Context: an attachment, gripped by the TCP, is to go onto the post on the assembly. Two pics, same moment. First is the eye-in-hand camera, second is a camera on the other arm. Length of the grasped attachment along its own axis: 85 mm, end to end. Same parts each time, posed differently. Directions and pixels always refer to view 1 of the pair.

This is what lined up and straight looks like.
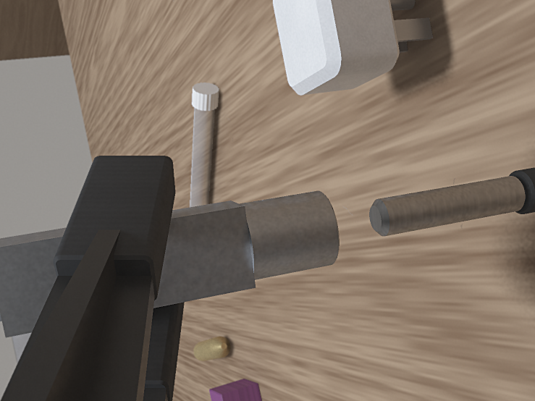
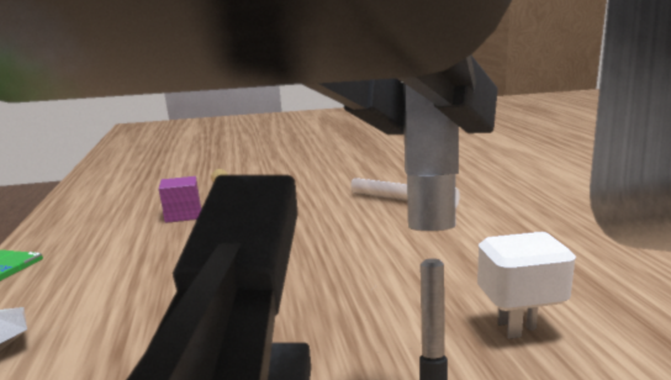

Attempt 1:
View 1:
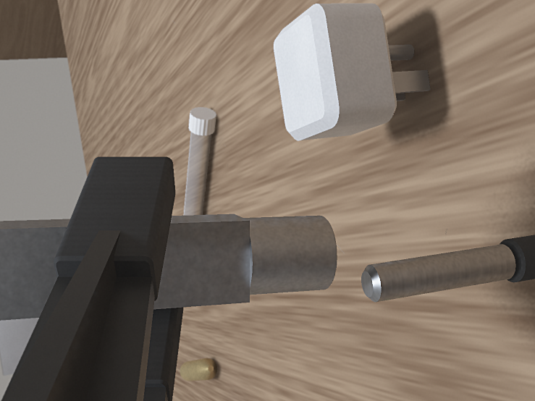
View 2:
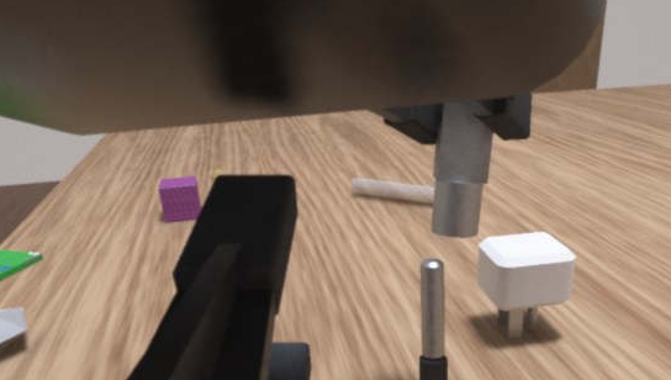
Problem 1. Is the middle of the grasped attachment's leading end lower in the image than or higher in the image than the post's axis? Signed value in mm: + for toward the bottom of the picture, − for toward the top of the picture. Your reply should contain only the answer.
-8.0

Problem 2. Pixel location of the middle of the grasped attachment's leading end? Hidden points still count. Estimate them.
(322, 252)

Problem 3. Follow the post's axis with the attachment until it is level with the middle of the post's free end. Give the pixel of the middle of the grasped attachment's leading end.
(360, 246)

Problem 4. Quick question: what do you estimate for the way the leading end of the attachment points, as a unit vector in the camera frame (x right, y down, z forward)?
[0.96, -0.04, 0.27]

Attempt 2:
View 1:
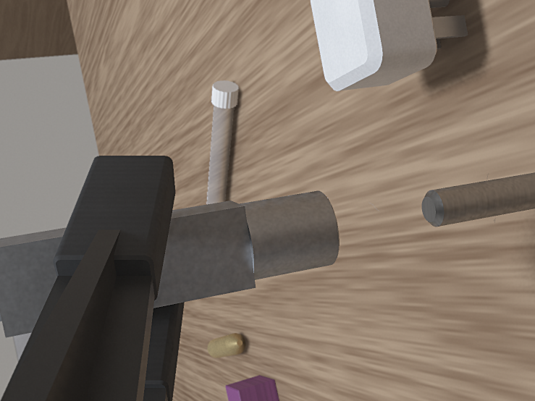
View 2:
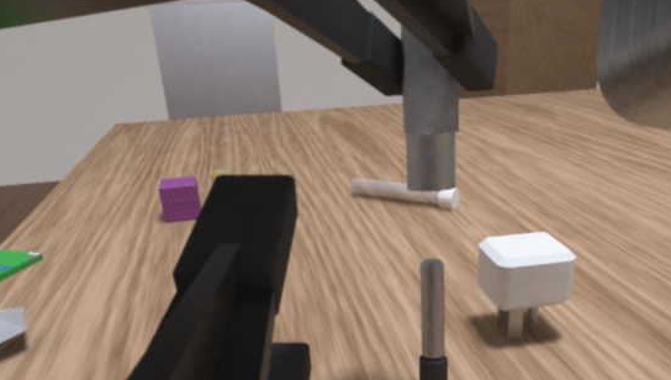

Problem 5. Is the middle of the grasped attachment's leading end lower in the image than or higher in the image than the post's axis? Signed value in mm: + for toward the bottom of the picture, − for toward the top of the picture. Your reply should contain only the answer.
0.0

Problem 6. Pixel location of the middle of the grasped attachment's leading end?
(324, 227)

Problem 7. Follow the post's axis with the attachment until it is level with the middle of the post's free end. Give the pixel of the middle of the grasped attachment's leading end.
(428, 209)

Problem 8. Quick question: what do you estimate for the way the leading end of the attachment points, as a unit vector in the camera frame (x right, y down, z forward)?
[0.96, -0.17, 0.23]

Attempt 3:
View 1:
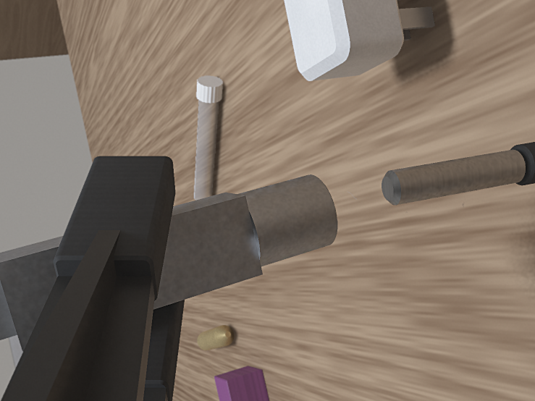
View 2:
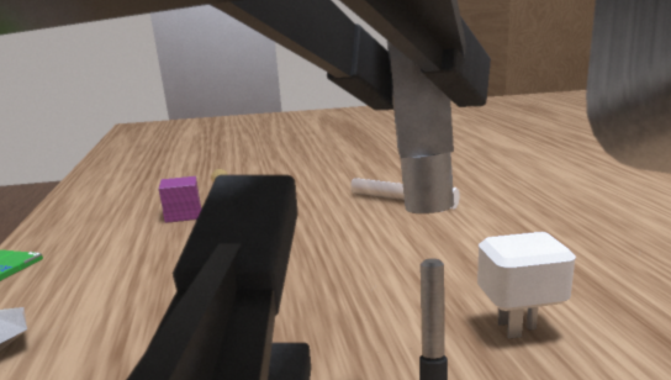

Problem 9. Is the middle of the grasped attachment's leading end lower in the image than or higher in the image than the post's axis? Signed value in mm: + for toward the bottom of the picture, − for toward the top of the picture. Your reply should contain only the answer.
1.9

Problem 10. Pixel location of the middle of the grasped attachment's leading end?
(319, 209)

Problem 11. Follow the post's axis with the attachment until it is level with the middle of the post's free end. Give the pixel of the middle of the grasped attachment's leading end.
(398, 195)

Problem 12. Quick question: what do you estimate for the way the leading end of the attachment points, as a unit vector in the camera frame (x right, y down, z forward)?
[0.91, -0.27, 0.32]

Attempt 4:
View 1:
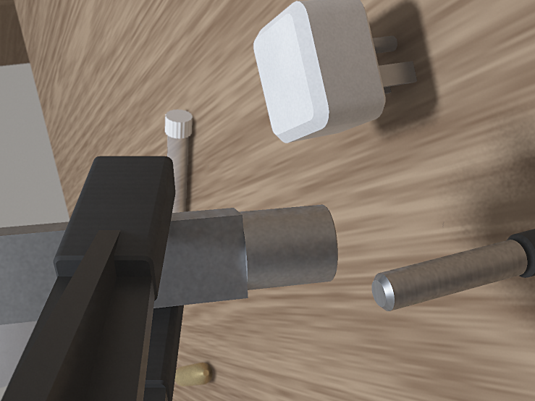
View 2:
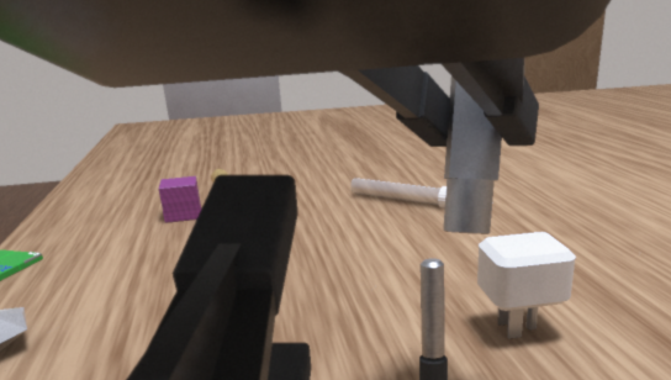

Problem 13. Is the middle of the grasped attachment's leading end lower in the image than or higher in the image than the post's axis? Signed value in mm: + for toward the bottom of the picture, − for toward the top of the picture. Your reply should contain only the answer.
-12.4

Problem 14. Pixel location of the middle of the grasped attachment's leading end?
(326, 242)

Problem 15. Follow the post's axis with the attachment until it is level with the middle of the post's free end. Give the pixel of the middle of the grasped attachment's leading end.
(363, 234)

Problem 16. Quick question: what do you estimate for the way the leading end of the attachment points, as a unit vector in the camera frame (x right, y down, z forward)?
[0.98, -0.09, 0.15]

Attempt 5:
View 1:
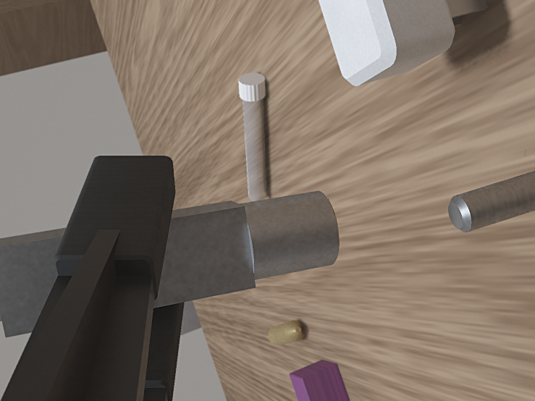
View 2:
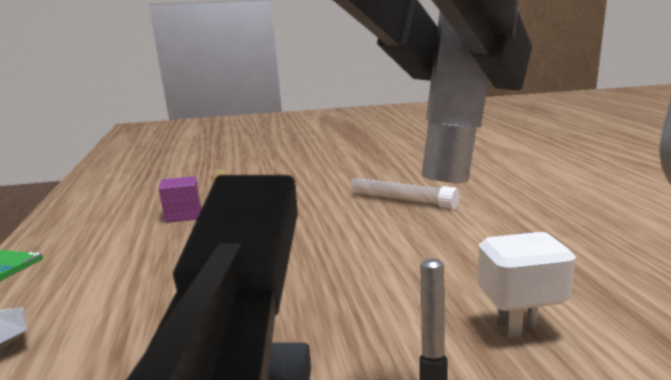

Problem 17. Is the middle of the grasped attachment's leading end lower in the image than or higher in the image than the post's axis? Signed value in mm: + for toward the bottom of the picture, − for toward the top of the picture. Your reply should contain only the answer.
-5.7

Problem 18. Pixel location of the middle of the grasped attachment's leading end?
(324, 227)

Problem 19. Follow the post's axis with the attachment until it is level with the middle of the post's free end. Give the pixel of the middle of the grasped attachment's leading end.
(441, 191)

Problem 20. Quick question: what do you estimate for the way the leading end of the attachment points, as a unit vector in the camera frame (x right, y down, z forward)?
[0.96, -0.17, 0.23]
